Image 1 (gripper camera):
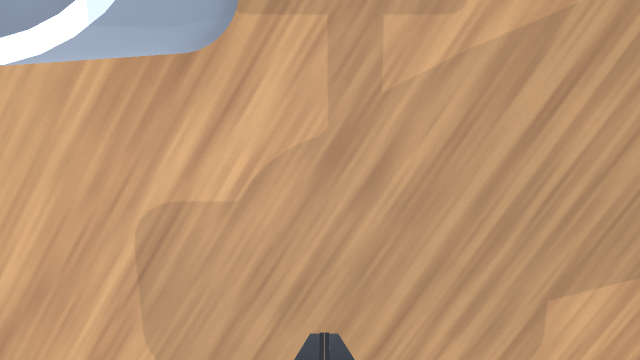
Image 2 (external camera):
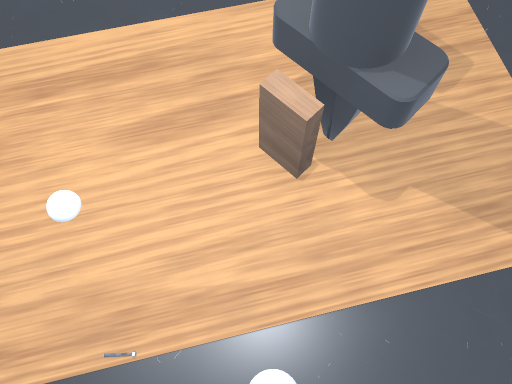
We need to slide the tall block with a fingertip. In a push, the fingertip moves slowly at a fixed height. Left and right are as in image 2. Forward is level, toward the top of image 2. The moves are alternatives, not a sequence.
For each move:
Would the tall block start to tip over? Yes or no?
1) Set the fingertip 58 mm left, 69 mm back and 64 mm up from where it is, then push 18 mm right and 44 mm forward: Yes
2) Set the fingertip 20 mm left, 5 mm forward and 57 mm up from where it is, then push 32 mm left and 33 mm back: Yes
